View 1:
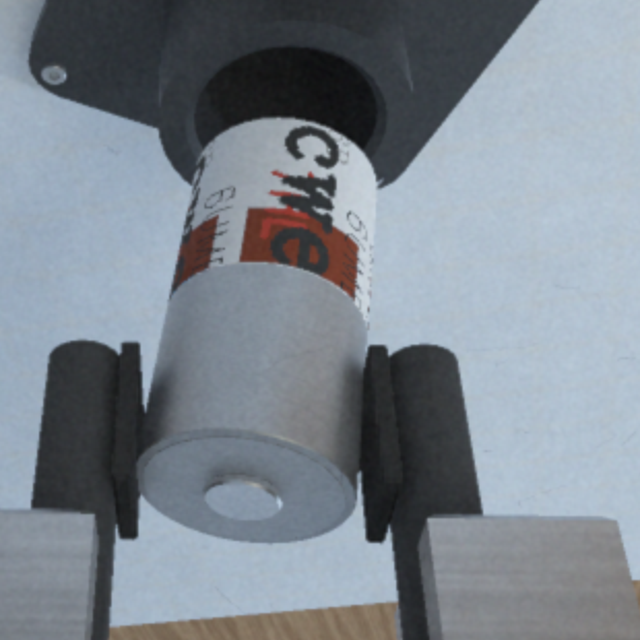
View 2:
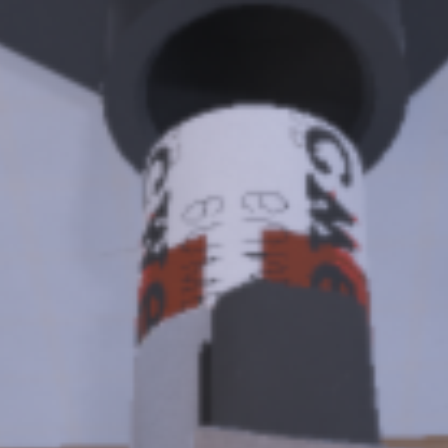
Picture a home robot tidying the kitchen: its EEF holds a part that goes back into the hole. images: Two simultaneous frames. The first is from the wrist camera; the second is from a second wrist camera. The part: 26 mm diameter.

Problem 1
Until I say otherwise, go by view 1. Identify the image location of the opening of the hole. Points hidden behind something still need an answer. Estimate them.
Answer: [285, 126]
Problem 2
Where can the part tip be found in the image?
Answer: [285, 185]
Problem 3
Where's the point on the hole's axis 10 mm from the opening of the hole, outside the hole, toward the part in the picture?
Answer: [288, 172]
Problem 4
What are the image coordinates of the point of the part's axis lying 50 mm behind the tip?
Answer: [243, 492]
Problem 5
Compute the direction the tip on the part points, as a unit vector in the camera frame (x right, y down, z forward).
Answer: [0.15, -0.77, 0.62]
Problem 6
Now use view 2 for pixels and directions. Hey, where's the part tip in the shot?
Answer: [252, 178]
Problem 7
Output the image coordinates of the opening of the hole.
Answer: [254, 103]
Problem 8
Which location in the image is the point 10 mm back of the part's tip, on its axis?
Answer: [252, 246]
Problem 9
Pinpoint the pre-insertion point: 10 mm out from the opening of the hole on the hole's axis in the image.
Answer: [256, 158]
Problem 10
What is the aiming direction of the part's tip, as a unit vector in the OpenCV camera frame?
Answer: [0.03, -0.85, 0.53]
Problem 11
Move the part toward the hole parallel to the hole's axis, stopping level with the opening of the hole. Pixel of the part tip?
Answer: [250, 106]
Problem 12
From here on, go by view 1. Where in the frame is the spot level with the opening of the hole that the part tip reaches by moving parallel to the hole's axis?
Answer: [282, 123]
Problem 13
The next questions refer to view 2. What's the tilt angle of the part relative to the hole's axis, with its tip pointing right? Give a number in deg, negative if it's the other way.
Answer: +1
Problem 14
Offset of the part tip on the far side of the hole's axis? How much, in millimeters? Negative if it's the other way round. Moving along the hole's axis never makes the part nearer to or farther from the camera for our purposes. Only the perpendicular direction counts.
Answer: 0
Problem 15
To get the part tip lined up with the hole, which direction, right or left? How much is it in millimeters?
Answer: Right, 1 mm
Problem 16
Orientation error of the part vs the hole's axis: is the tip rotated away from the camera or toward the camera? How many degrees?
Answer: Toward, 8°
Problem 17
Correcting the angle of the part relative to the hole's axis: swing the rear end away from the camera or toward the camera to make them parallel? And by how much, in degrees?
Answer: Toward, 8°
